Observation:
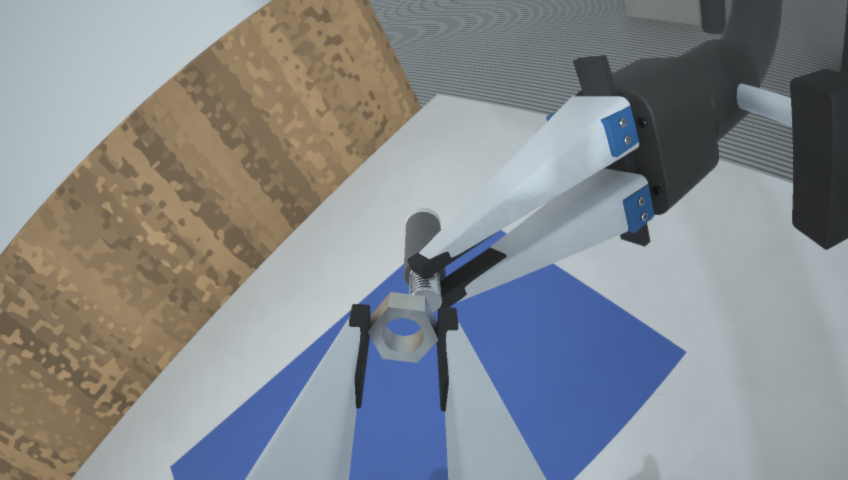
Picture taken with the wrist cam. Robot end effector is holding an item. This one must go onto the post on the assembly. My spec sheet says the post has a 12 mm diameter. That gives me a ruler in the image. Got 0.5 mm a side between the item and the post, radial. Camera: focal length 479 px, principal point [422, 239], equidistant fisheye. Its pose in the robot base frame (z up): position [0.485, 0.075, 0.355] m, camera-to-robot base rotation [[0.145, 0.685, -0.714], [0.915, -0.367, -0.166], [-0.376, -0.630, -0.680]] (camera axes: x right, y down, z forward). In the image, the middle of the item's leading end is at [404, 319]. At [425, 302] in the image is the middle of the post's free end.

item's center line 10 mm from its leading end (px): [403, 335]
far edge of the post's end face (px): [425, 315]
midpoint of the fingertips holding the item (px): [403, 320]
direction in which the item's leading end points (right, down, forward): [0.01, -0.36, 0.93]
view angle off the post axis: 33°
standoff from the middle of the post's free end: 16.1 mm
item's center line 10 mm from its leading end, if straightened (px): [403, 337]
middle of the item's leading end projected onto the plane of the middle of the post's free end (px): [405, 293]
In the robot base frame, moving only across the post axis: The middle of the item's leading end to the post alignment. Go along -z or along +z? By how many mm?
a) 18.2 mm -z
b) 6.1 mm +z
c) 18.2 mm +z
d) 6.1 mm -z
d
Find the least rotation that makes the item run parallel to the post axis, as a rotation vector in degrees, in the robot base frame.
[0, 5, -1]
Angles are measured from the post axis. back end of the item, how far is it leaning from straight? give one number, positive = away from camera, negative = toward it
-5°
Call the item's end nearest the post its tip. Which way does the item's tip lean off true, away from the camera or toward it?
Away
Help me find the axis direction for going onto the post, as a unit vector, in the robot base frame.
[-0.94, 0.00, -0.33]
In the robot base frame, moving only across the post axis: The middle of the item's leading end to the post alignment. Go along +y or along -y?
+y
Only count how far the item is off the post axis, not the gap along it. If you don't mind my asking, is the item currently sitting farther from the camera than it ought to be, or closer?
closer
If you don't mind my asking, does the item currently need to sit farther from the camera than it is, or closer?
farther
